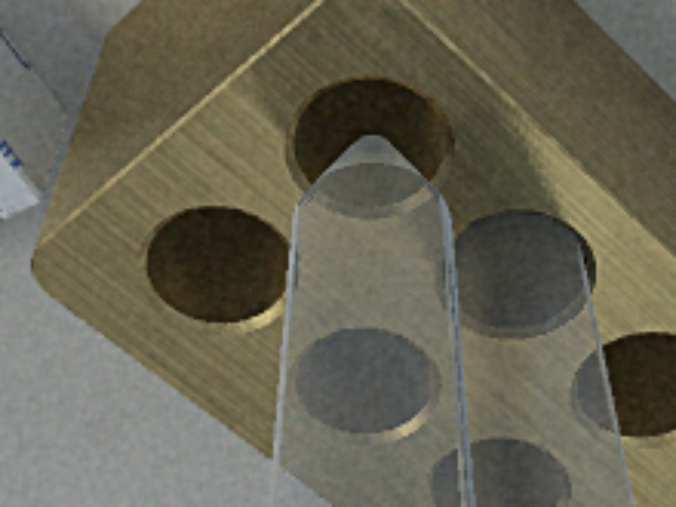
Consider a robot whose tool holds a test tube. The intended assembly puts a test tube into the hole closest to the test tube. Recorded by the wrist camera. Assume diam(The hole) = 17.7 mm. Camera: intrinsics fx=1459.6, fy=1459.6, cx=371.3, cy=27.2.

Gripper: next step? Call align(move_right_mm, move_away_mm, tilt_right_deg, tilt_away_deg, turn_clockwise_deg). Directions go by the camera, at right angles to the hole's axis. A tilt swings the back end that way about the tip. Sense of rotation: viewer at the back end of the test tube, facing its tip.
align(-0.3, 0.0, 0, 0, 0)

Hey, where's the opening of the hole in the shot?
[369, 149]

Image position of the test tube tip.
[371, 150]

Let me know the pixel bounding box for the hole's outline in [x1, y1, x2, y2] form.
[293, 84, 445, 211]

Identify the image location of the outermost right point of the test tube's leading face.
[390, 150]

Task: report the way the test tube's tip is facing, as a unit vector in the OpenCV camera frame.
[0.00, -0.48, 0.88]

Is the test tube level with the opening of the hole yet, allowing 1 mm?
Yes

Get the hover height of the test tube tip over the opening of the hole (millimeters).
0.2

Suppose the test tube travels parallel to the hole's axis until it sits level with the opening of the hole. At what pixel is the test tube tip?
[371, 149]

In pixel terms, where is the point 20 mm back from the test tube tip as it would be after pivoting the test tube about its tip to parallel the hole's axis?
[371, 255]
